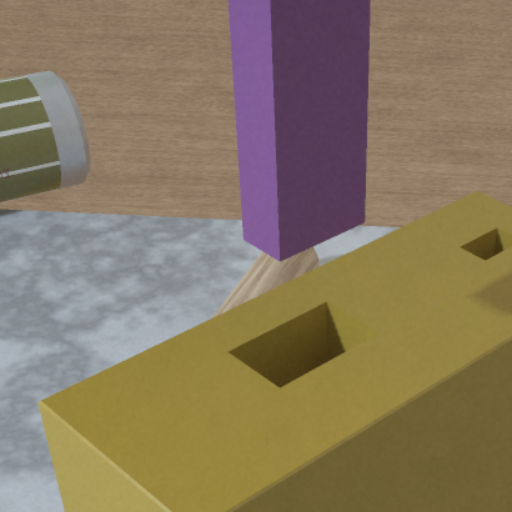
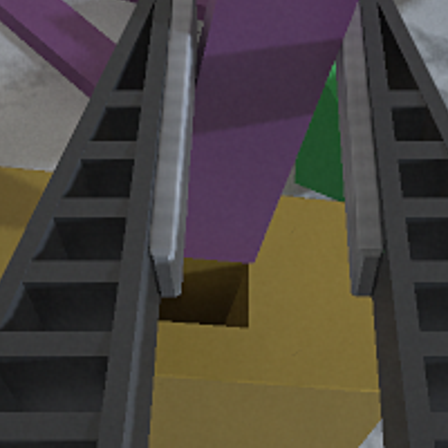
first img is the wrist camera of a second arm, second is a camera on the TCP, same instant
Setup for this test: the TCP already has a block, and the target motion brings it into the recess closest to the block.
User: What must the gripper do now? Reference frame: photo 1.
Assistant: It's lined up and straight, so push it straight in.
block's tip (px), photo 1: (305, 232)
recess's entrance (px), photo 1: (304, 342)
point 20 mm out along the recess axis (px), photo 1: (301, 211)
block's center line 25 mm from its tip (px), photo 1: (301, 30)
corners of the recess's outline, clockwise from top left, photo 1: (227, 351), (326, 301), (378, 333), (279, 388)
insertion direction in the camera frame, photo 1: [-0.04, 0.73, 0.68]
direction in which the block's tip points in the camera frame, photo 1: [-0.04, 0.73, 0.68]
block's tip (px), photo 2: (206, 237)
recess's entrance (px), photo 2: (192, 289)
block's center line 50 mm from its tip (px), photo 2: (274, 16)
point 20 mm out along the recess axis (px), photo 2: (212, 227)
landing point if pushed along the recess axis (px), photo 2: (189, 289)
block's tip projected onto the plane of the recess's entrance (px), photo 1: (307, 341)
